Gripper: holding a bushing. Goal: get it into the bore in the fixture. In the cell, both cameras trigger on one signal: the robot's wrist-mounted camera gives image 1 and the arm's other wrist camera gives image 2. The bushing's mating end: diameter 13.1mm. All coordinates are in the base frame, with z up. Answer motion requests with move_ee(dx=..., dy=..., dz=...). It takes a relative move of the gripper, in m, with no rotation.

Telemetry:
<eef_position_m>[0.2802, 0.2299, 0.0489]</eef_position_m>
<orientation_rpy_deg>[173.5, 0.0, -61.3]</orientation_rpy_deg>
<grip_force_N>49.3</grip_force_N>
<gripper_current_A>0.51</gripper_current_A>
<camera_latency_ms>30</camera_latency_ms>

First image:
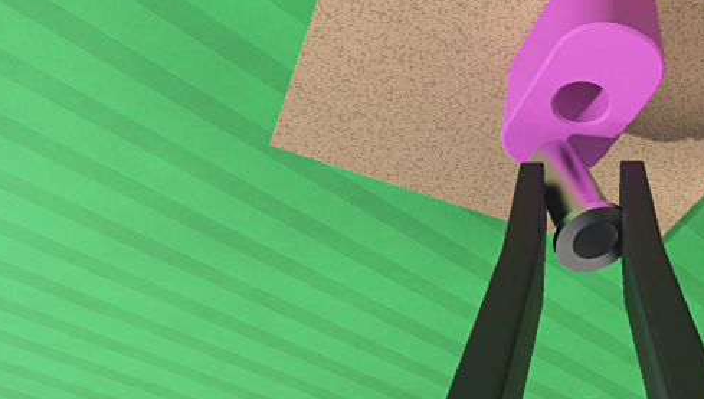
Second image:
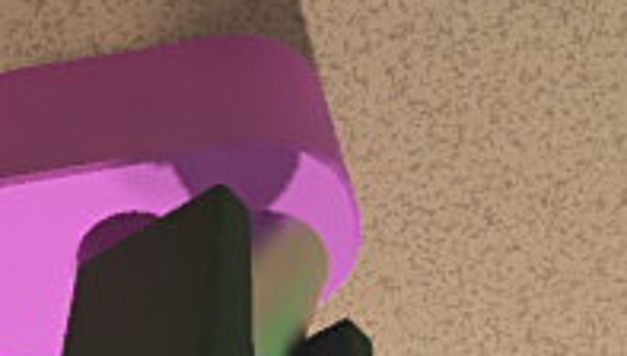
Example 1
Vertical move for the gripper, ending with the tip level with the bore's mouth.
move_ee(dx=0.0000, dy=0.0000, dz=-0.0054)
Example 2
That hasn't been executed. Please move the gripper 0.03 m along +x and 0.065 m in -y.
move_ee(dx=0.0300, dy=-0.0650, dz=0.0000)
